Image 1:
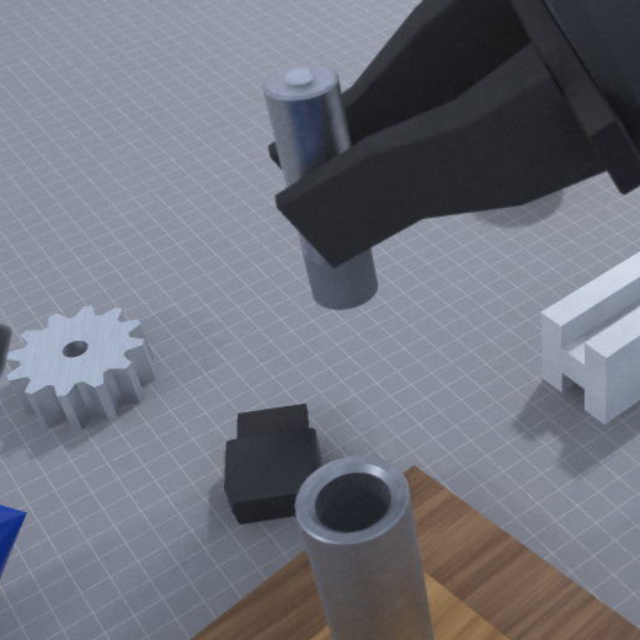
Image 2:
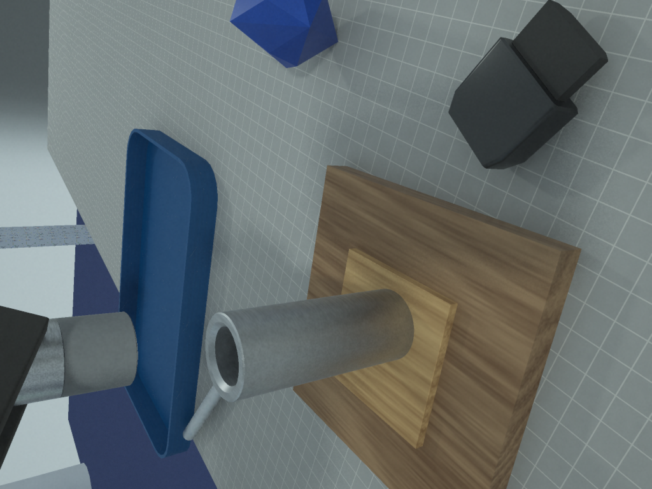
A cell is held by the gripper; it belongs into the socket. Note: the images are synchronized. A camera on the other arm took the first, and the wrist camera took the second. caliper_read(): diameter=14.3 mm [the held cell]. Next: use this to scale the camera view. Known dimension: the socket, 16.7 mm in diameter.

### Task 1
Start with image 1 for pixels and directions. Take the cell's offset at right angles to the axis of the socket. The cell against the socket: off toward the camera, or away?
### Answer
away
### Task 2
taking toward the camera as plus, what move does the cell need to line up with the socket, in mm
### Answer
+30 mm
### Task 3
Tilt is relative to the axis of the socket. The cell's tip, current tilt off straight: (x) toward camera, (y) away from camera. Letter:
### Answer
x
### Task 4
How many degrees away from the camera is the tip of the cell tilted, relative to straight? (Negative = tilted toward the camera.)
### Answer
-2°
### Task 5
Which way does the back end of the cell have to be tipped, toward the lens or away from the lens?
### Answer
Toward the lens
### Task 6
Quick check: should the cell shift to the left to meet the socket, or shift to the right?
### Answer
It should shift to the left.
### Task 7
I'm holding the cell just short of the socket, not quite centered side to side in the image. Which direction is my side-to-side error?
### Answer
Rightward.
